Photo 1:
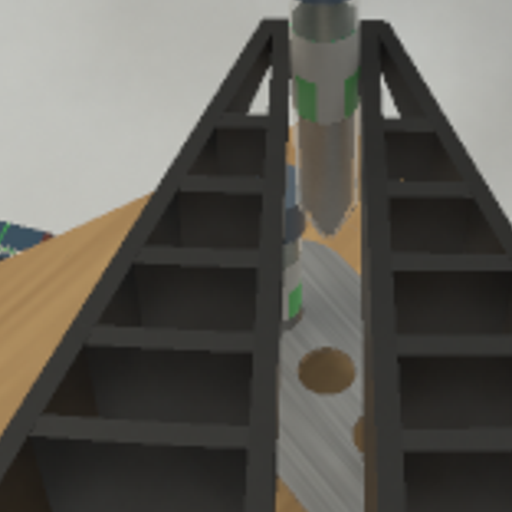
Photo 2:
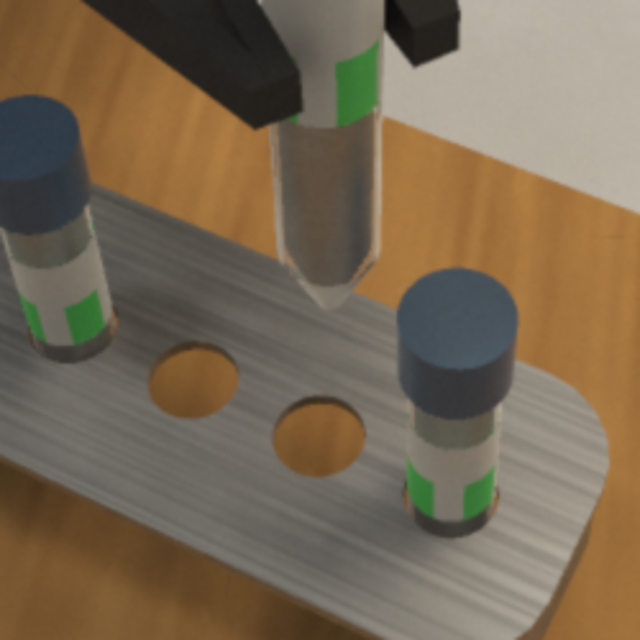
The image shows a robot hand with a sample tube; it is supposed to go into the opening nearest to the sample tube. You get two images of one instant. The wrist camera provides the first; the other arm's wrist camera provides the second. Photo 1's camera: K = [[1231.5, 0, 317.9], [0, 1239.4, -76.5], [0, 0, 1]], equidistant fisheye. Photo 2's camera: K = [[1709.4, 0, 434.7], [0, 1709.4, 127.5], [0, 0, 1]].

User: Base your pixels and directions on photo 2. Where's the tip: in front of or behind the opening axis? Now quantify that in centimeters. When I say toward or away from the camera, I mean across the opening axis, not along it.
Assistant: in front, 0.37 cm

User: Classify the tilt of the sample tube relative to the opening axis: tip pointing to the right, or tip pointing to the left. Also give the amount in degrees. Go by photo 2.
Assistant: left, 1°

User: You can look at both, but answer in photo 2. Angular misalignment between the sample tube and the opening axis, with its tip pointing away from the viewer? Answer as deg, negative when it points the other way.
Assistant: -1

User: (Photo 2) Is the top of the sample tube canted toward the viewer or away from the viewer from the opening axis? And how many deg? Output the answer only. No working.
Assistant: away, 1°
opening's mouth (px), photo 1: x=326, y=371
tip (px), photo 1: x=328, y=234
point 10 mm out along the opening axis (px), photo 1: x=327, y=334
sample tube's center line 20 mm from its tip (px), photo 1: x=326, y=135
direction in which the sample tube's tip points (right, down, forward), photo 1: [0.02, 0.81, 0.59]
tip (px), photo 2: x=329, y=299
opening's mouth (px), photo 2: x=319, y=435
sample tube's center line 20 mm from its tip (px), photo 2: x=326, y=143
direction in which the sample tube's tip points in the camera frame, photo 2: [-0.03, 0.67, 0.75]
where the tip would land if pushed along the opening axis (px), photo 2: x=340, y=467
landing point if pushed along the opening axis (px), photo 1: x=324, y=349

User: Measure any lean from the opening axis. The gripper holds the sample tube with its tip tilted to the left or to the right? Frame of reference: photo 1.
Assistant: The tip is tilted to the right.

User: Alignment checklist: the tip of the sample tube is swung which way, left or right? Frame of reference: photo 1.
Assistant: right
